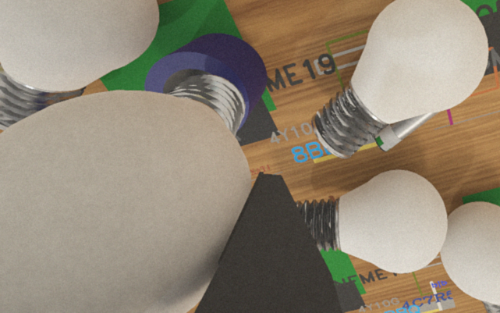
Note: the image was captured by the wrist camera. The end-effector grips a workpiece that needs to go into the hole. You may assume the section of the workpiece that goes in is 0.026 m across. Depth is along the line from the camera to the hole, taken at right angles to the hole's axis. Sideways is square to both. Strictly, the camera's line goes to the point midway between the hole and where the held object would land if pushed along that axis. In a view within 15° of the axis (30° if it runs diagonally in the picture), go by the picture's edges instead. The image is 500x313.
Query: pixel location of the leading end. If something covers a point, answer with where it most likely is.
(209, 105)

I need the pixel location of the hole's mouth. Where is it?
(197, 99)

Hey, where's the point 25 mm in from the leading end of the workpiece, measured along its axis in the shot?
(184, 137)

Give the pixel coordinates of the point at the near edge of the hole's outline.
(218, 78)

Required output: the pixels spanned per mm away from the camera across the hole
2.1

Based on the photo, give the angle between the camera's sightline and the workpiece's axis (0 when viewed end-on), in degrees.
27

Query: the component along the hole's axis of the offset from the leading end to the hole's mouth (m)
0.011

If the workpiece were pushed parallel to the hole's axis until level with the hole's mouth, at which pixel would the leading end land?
(221, 92)

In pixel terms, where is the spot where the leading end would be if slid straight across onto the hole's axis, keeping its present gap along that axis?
(183, 112)

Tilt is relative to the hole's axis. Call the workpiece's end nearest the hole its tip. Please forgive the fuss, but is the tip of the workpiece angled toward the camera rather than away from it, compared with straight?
No

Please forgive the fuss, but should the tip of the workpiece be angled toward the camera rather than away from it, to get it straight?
Yes

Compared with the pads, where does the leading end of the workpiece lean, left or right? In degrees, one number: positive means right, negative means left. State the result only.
-9

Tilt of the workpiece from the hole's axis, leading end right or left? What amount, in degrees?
1° left

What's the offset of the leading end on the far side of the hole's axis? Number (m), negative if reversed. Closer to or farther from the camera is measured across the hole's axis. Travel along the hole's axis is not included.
-0.009

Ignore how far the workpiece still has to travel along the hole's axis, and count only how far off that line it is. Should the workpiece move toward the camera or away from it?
away
